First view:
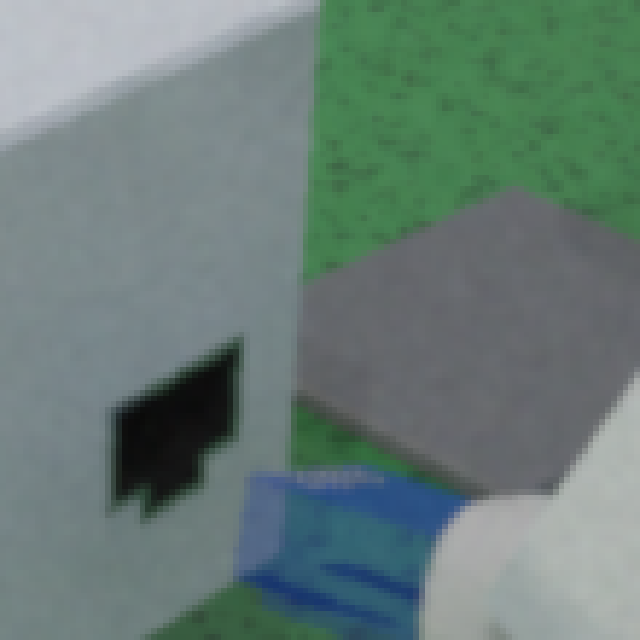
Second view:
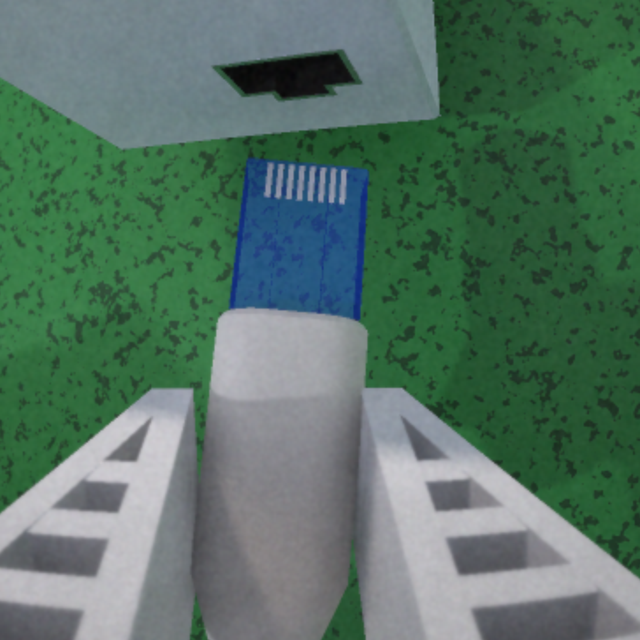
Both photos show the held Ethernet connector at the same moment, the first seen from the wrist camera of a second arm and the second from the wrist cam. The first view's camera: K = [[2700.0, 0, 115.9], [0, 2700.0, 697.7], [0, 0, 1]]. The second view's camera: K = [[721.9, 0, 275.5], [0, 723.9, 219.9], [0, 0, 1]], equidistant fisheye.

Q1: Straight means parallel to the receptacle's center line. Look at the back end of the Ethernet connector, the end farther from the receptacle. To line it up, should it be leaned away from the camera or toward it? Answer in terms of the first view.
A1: Away

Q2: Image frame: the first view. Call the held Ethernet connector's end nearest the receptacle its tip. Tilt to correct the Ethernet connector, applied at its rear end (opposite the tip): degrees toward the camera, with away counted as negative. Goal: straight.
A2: -6°

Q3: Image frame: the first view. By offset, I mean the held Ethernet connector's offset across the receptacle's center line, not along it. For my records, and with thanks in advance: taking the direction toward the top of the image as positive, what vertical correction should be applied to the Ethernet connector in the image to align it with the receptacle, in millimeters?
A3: +2 mm

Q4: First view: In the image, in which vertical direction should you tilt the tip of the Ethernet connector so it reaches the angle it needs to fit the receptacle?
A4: Up

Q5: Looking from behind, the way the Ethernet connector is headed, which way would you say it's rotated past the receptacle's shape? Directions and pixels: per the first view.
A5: Clockwise.

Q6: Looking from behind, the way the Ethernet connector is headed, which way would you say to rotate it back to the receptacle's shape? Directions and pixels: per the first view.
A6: Counterclockwise.

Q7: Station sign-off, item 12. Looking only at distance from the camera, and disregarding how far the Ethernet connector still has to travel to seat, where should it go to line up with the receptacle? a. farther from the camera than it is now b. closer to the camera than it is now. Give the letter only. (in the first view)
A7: b

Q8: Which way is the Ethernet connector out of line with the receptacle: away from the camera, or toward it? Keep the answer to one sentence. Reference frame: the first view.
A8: It is out of line away from the camera.
